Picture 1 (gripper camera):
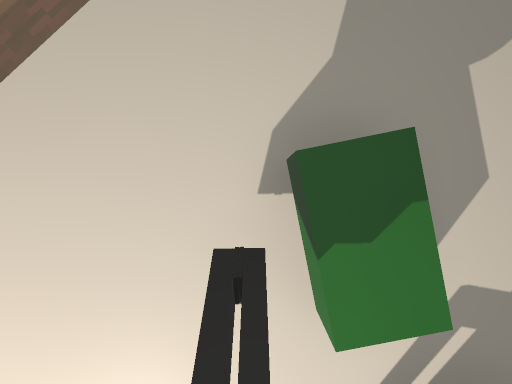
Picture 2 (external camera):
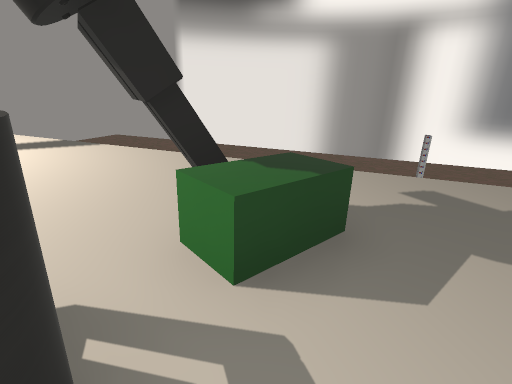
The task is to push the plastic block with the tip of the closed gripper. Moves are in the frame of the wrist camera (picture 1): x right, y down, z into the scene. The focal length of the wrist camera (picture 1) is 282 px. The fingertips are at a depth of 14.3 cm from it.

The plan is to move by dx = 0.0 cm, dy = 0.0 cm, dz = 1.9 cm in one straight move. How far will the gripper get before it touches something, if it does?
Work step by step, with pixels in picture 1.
Path of the gripper's tip: (240, 260) to (242, 251)
Height above the table: 3.2 cm to 1.3 cm
Nothing is in the way.
Answer: All the way

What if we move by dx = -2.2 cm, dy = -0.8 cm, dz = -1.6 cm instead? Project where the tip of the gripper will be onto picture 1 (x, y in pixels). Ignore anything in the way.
(189, 250)

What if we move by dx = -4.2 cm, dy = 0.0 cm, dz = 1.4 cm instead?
(167, 254)
